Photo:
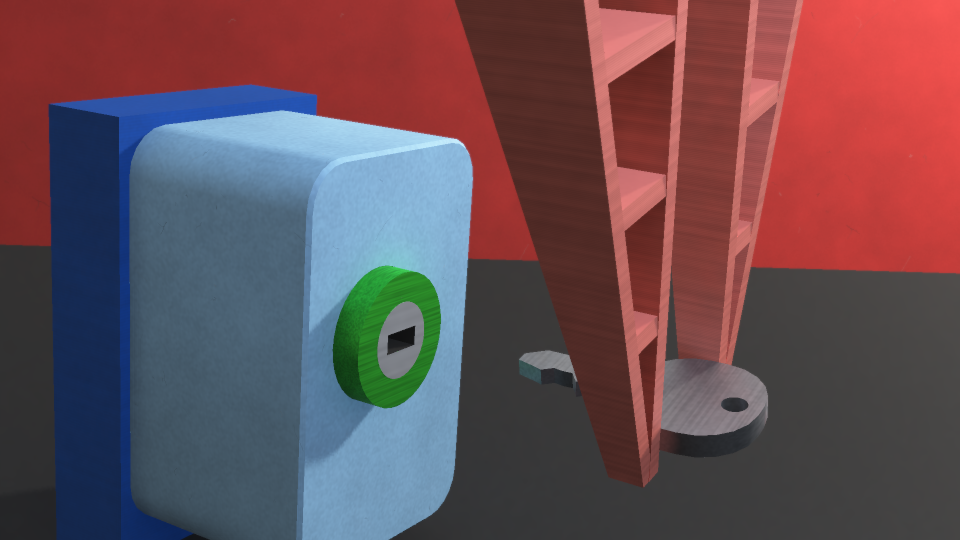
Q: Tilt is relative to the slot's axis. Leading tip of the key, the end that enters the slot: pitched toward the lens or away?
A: Toward the lens

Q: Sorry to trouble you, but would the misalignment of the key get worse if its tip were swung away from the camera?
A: No

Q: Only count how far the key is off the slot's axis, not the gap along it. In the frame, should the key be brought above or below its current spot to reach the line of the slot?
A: Below

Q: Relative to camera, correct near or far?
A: Near

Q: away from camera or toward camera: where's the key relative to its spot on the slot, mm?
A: away from camera, 7.7 mm

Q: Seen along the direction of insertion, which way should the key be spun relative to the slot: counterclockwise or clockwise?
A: It should be spun clockwise.

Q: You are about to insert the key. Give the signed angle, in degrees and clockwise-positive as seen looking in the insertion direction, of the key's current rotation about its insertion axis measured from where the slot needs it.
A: -14.3°

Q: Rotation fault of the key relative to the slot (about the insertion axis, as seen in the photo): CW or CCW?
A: CCW
